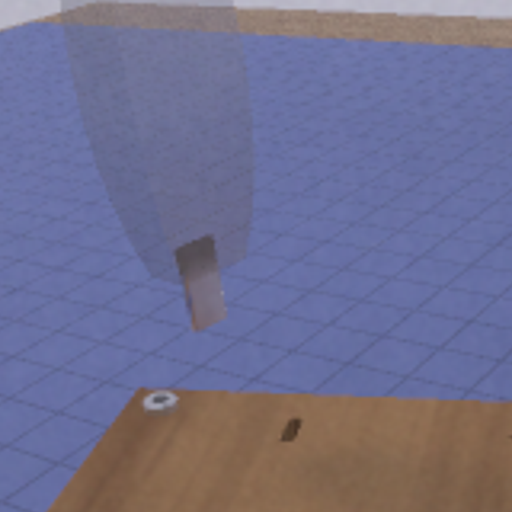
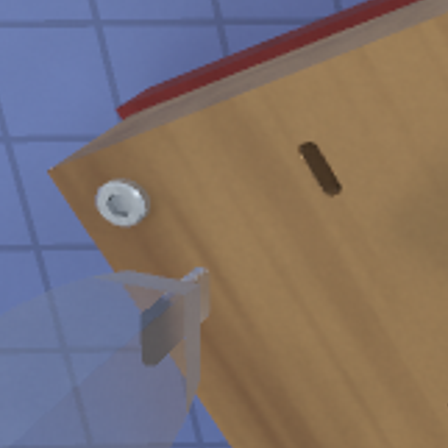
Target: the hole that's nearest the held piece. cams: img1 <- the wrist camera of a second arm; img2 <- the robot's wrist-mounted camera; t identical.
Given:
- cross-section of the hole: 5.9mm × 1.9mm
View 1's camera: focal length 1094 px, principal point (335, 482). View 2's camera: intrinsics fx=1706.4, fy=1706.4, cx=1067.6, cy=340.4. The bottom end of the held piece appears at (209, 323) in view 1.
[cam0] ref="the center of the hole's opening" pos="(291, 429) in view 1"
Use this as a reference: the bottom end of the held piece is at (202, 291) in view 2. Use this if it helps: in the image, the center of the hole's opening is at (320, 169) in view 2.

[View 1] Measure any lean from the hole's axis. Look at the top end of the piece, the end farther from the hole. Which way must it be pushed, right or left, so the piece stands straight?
Right
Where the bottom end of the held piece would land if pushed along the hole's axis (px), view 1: (227, 441)
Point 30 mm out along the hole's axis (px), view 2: (194, 286)
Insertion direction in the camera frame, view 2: [-0.04, -0.42, 0.91]
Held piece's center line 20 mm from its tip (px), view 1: (177, 161)
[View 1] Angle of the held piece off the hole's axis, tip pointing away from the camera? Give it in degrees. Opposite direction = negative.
-1
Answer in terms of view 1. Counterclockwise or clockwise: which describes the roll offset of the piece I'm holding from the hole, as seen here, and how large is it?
Clockwise, 33°.
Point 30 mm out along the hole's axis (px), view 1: (265, 209)
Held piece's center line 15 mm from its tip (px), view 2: (122, 363)
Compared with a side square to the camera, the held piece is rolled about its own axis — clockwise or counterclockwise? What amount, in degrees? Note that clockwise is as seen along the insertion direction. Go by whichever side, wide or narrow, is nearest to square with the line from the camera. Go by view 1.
Hard to tell from this view: somewhere between 16 deg counterclockwise and 51 deg counterclockwise. I'd look again from closer, or from another side.
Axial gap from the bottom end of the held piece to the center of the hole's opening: 16.8 mm
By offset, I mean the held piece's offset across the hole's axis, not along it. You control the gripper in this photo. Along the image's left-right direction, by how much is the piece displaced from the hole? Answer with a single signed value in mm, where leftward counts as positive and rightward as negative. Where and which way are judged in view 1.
+8.5 mm
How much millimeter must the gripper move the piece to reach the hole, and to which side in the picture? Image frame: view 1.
8.5 mm to the right
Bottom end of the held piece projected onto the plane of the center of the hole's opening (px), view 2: (271, 226)
